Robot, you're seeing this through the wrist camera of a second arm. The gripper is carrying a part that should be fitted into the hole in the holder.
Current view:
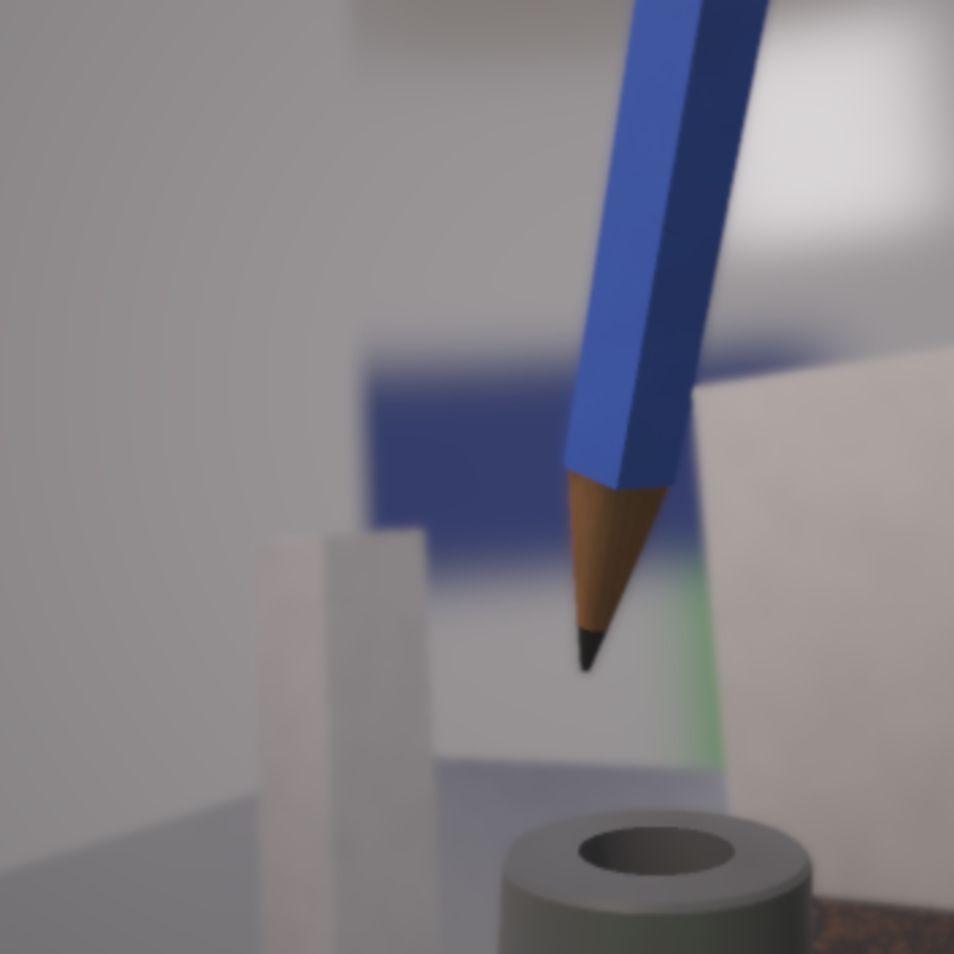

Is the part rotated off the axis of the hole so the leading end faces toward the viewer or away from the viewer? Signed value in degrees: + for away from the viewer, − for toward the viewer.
+28
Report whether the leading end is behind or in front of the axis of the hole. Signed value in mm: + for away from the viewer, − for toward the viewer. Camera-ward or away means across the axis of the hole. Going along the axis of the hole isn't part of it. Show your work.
Leading end at (585, 669), hole at (656, 849)
Gap along the axis ≈ 9.2 mm
Pushed straight in, it lands at (583, 785)
Its miss has a component of 63.3 px away from the viewer
Scale that way ≈ 3.77 px/mm
Offset = 63.3 / 3.77 = 16.8 mm
=> +16.8
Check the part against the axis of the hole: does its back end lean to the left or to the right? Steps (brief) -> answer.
Leading end at (585, 669)
50 mm back along its center line: (694, 43)
If it were straight, that would be at (593, 100)
The difference has a component of 94.2 px to the right
At about 12.73 px/mm, that's 94.2 / 12.73 = 7.4 mm
Its back end leans asin(7.4 / 50) = 9° that way, so its leading end points to the left
=> right
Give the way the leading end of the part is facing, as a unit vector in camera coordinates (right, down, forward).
[-0.17, 0.93, 0.33]
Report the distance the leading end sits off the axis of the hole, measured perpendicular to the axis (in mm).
17.6 mm
